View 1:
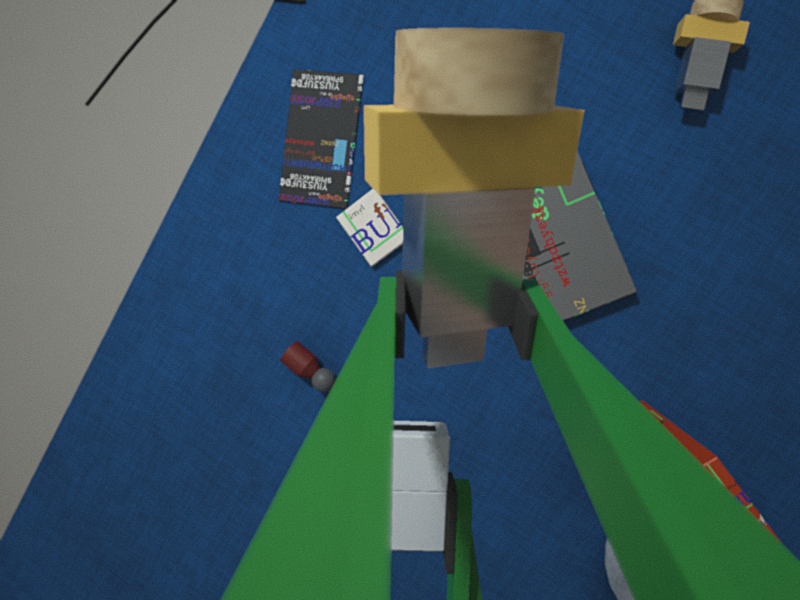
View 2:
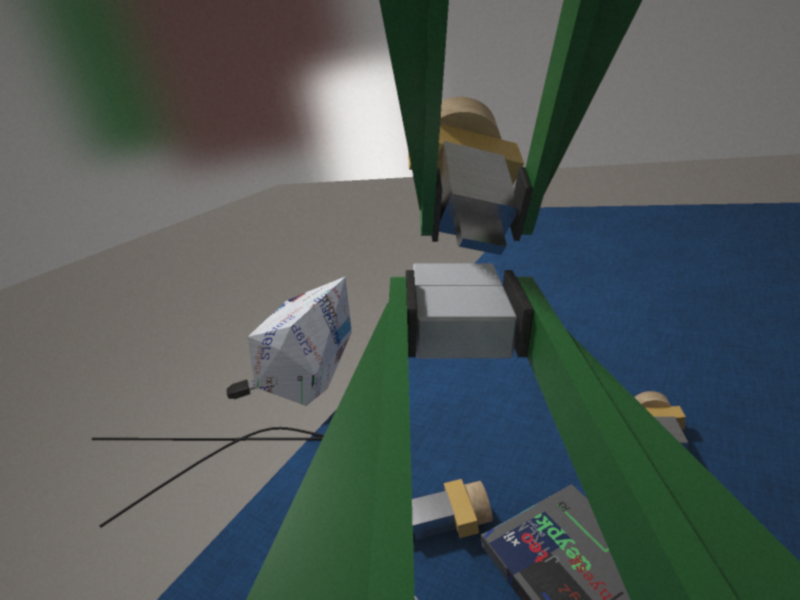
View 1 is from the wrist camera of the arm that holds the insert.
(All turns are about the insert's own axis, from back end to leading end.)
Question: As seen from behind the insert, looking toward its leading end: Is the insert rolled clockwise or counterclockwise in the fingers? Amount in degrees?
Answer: 15 degrees counterclockwise
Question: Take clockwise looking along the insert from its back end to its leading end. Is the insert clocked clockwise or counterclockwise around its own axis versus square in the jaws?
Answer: counterclockwise
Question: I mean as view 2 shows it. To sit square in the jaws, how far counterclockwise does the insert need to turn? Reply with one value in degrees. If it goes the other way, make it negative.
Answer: 15
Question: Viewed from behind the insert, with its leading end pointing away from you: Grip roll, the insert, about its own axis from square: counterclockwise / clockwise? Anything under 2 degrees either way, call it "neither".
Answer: counterclockwise
